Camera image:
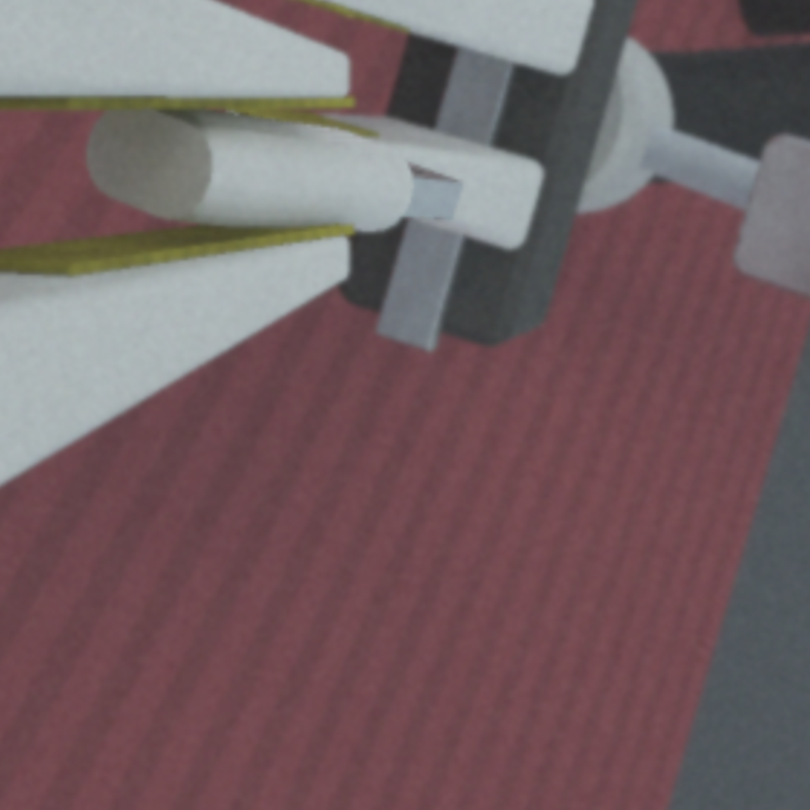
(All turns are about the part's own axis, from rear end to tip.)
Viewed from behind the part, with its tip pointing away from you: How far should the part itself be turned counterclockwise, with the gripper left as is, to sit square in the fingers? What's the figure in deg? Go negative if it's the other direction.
+17
